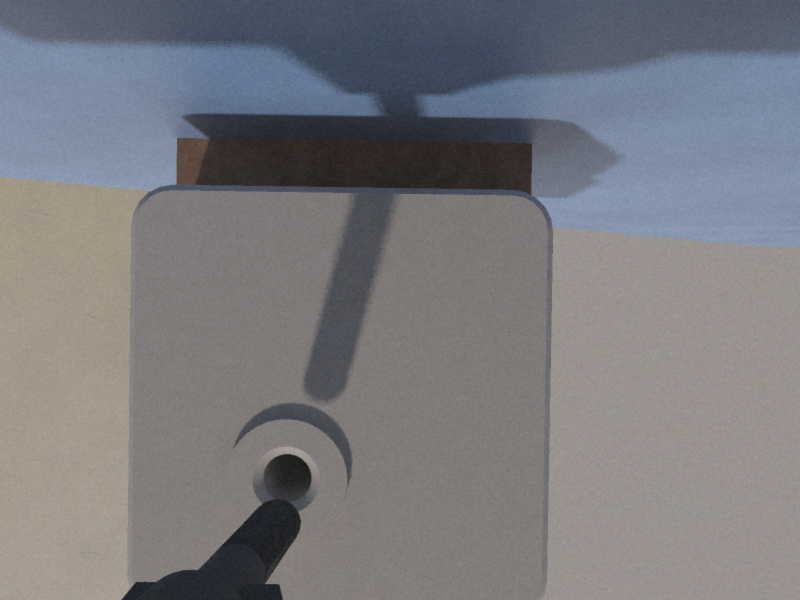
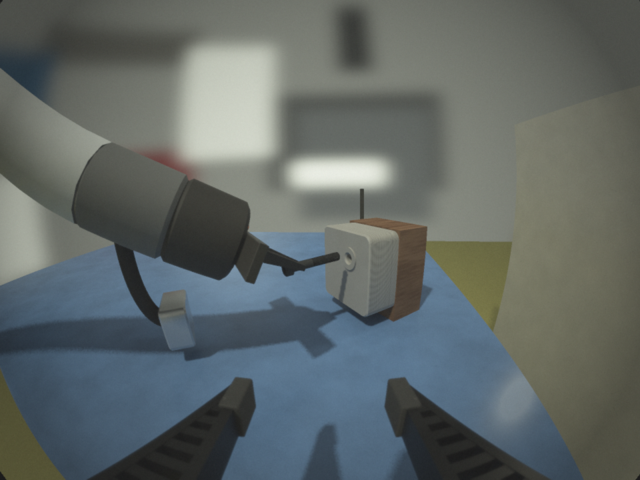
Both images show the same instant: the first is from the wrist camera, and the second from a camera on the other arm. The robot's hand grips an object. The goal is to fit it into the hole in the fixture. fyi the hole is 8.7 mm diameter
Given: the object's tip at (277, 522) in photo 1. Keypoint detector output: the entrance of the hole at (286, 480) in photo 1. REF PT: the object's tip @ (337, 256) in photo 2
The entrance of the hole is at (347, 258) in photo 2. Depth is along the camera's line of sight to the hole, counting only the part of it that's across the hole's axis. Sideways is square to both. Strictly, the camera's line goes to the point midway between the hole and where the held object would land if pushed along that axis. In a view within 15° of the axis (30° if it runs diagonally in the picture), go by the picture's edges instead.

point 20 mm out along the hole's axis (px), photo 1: (267, 510)
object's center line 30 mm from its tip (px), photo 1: (231, 579)
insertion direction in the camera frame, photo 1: [0.00, -0.01, 1.00]
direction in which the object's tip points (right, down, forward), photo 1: [0.05, 0.03, 1.00]
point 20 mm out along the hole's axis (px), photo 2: (329, 262)
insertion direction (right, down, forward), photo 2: [0.87, -0.12, 0.47]
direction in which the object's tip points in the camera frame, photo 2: [0.85, -0.17, 0.50]
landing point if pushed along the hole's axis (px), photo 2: (347, 254)
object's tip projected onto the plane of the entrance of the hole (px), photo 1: (287, 504)

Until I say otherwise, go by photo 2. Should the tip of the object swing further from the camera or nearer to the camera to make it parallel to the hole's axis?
nearer

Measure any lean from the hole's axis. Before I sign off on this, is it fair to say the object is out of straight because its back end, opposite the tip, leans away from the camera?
No

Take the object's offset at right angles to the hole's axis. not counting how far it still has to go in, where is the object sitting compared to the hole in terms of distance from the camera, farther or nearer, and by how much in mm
nearer, 1 mm

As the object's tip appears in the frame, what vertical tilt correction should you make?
Tip tilted down

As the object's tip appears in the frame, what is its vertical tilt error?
Tip tilted up
